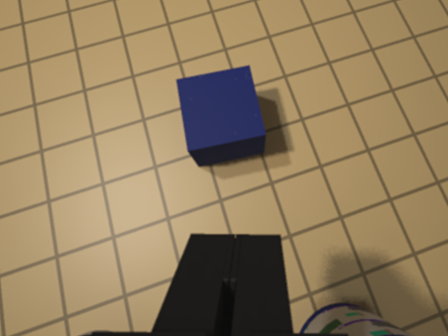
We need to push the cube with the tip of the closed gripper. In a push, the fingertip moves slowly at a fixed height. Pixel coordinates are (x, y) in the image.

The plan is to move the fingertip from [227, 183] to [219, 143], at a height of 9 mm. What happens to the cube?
It slides, and turns clockwise by about 15° (seen from above).
